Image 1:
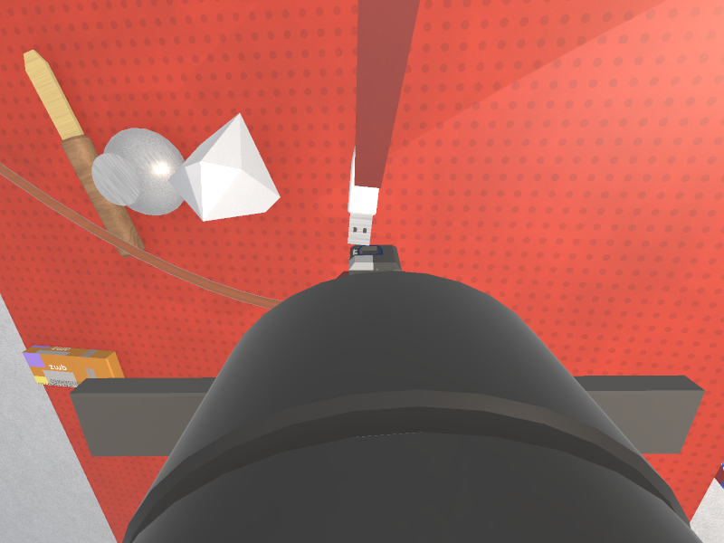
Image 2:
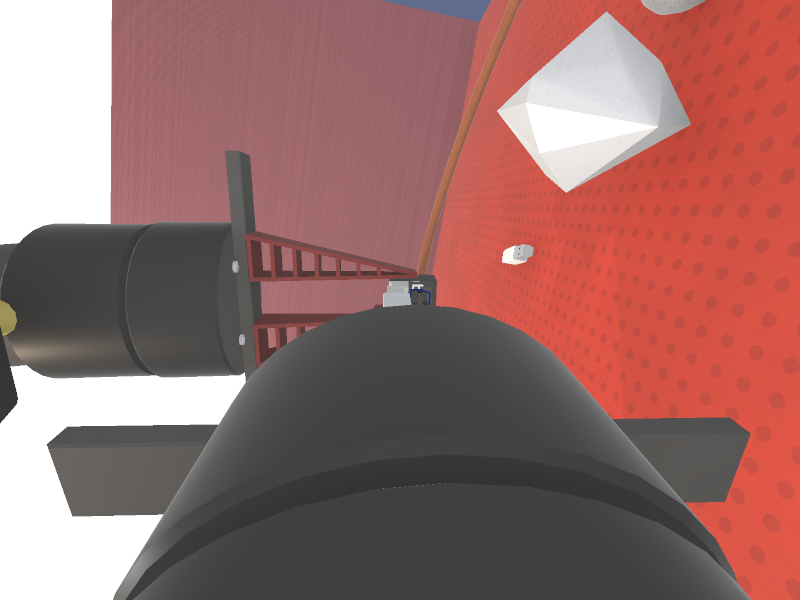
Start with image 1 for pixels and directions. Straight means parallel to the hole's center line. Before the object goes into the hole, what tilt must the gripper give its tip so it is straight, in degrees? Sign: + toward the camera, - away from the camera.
-3°

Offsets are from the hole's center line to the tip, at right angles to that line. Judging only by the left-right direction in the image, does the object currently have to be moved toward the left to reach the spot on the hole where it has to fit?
No

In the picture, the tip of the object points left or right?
left

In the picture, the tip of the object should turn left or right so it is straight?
right

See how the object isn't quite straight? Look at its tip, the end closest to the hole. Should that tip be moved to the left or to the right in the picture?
Right

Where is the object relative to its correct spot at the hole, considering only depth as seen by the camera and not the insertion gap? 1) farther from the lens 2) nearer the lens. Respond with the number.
2
